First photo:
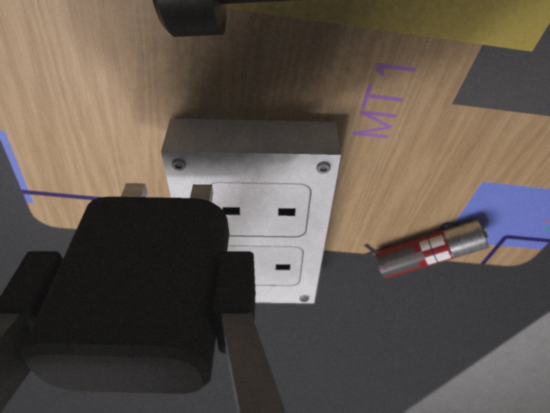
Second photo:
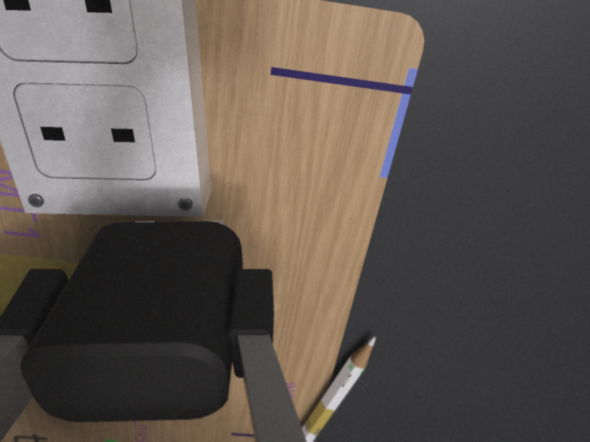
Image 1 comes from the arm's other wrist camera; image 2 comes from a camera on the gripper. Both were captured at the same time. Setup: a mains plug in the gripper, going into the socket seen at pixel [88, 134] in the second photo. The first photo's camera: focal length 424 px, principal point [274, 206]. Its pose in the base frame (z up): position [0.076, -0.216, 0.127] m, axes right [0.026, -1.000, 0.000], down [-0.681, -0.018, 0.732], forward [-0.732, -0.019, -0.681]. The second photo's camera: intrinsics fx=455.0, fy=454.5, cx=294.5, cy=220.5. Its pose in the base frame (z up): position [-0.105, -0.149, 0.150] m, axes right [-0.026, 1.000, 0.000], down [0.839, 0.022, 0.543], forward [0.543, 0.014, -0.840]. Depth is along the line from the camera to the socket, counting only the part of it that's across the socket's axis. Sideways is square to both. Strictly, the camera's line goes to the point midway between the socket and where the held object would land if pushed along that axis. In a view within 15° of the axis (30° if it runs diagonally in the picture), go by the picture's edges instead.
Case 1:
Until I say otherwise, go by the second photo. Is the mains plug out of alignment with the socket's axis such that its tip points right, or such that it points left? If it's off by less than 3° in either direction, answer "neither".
neither
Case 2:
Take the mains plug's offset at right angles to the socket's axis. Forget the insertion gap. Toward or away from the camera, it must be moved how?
Toward the camera
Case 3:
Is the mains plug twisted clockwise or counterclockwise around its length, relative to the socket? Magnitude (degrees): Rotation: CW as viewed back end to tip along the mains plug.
Counterclockwise, 1°
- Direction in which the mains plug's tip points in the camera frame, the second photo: [-0.03, -0.55, 0.84]
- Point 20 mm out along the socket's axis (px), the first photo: [257, 252]
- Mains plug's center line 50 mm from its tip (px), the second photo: [141, 344]
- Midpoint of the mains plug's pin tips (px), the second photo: [180, 225]
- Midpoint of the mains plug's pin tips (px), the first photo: [170, 187]
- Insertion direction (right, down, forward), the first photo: [0.00, -0.73, 0.68]
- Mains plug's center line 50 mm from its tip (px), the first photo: [131, 326]
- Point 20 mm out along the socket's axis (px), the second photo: [60, 162]
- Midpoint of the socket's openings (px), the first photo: [259, 211]
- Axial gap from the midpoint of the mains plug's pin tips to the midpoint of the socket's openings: 12.6 mm
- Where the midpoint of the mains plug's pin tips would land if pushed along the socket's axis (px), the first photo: [176, 161]
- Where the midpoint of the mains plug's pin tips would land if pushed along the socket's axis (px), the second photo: [188, 205]
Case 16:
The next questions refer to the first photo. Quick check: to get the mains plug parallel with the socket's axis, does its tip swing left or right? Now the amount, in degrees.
Left, 2°
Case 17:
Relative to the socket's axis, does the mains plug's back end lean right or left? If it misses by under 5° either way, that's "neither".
neither
